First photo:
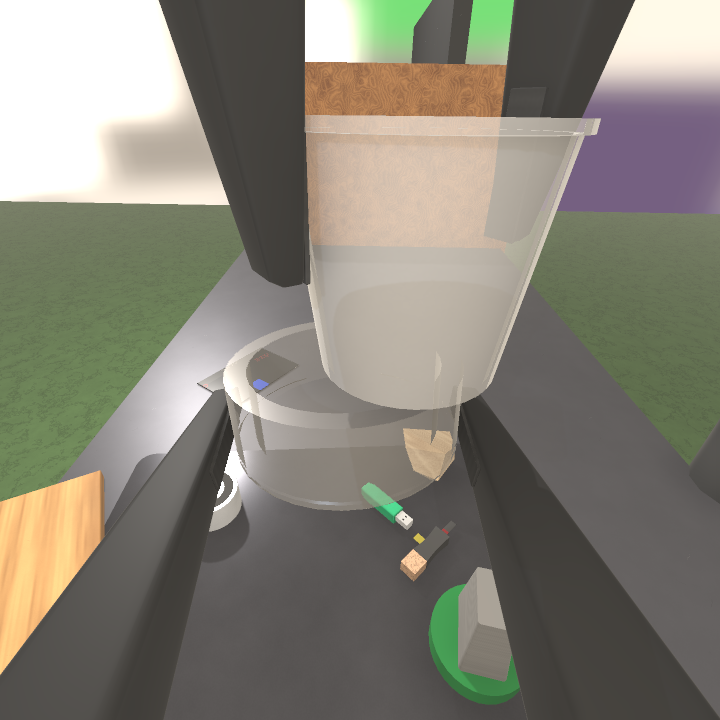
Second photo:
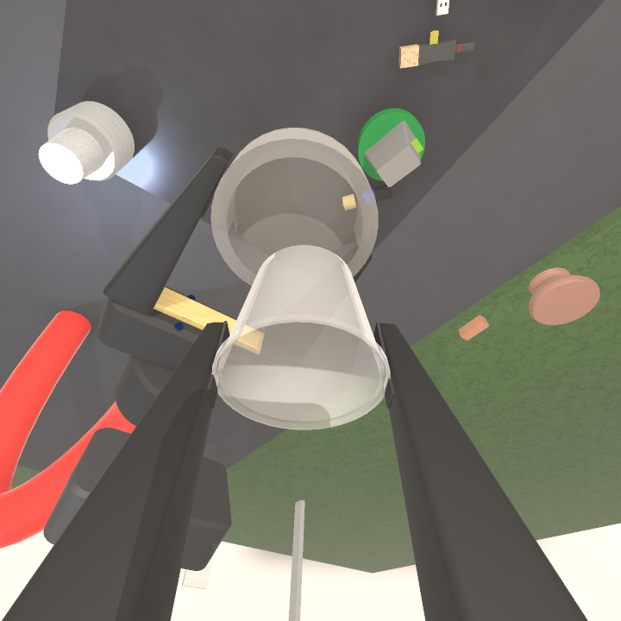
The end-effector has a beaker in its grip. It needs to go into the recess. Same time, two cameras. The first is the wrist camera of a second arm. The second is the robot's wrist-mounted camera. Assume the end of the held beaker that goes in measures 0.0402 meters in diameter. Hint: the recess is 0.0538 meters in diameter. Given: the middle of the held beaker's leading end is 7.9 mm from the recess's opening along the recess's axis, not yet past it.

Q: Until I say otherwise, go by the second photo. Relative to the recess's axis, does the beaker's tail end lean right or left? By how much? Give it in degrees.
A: 1.0° left
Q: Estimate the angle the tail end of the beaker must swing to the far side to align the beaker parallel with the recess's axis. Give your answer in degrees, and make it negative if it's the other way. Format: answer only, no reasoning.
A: -5.2
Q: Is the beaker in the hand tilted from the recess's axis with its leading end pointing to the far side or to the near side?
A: near side
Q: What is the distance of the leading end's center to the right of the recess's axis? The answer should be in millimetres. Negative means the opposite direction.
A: +4.6
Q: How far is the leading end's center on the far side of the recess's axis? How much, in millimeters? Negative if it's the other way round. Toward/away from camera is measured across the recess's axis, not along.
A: +21.6
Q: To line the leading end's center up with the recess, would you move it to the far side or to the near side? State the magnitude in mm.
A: 21.6 mm to the near side
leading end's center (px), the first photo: [406, 357]
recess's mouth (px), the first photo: [344, 359]
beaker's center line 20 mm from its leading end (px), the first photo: [413, 276]
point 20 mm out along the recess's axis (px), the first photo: [340, 290]
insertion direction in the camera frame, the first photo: [0.03, 0.90, 0.44]
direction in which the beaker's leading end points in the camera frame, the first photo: [-0.01, 0.86, 0.52]
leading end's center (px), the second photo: [304, 287]
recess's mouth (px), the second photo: [295, 229]
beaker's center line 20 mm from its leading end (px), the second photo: [303, 320]
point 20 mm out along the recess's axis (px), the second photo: [293, 253]
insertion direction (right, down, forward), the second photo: [-0.01, -0.59, 0.81]
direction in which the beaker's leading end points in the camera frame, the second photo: [0.01, -0.66, 0.75]
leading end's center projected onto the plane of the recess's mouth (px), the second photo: [304, 277]
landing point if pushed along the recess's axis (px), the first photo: [406, 386]
